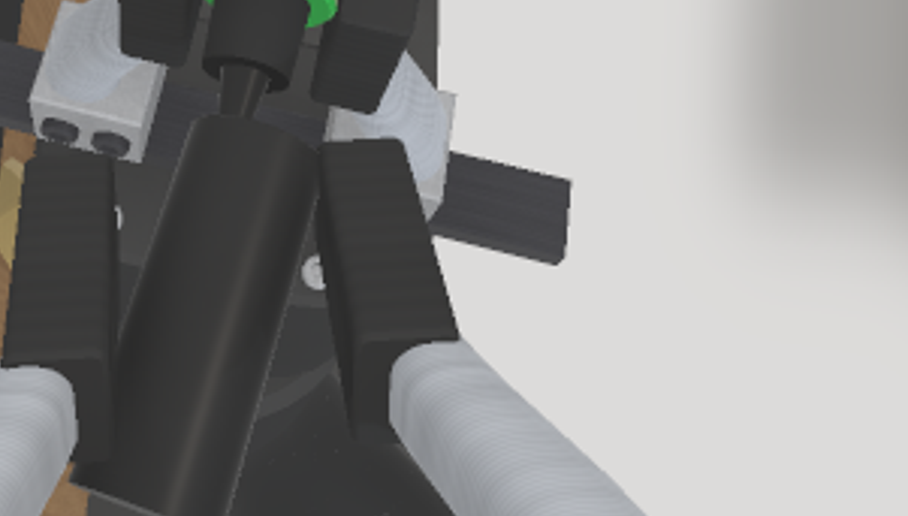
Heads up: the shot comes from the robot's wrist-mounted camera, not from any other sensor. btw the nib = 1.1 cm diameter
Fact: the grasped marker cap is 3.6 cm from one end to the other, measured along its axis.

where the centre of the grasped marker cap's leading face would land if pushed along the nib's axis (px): (262, 130)
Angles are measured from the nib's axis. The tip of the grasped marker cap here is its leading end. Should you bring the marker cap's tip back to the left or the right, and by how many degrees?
The left, 5°
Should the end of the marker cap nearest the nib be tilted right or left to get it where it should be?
left
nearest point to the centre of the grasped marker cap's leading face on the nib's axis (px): (229, 141)
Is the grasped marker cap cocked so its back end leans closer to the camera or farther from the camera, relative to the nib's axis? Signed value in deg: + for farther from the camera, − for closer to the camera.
-1
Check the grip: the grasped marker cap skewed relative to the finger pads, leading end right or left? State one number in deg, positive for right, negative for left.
21
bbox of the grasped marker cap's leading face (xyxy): [193, 112, 327, 173]
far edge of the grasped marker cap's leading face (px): (253, 163)
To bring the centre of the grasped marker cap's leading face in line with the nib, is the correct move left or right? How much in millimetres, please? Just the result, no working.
left, 3.1 mm
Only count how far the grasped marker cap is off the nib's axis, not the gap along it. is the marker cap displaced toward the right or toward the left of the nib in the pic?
toward the right
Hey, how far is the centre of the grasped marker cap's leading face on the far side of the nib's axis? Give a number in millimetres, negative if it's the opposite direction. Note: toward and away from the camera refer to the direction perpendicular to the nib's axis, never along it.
-1.5
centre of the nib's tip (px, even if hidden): (232, 127)
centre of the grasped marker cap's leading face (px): (259, 144)
